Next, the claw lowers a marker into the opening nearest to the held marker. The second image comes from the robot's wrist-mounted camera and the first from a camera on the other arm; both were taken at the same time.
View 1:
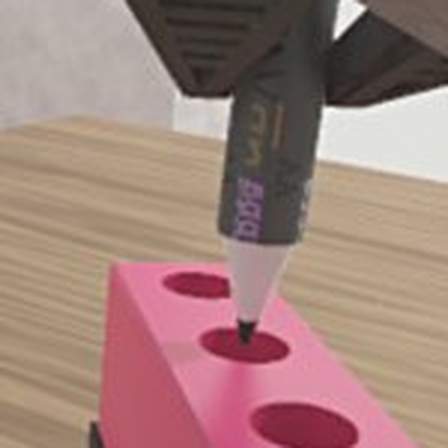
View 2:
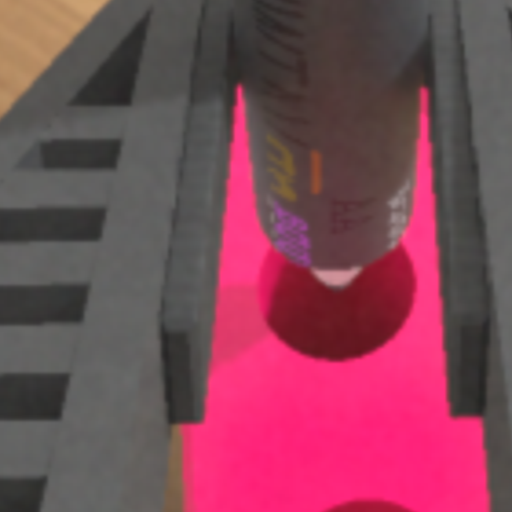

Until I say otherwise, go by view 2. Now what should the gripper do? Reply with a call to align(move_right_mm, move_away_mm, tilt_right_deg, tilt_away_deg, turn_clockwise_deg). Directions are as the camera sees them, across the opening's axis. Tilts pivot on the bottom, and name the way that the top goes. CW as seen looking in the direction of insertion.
align(0.0, 0.0, 0, 0, 0)
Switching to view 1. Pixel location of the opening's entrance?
(244,344)
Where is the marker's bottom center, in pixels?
(244,343)
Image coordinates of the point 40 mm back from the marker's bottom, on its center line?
(278,95)
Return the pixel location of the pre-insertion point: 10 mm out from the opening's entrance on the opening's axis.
(251,286)
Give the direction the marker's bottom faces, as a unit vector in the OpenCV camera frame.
[-0.08, 0.93, 0.35]
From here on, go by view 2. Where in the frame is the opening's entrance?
(337,285)
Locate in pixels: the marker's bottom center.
(336,284)
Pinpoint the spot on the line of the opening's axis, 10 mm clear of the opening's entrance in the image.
(335,240)
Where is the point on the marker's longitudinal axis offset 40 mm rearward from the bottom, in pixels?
(332,70)
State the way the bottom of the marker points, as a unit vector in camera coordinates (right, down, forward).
[-0.06, 0.56, 0.83]
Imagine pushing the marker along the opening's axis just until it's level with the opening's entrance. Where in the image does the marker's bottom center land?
(336,285)
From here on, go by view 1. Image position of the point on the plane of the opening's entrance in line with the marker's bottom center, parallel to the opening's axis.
(244,344)
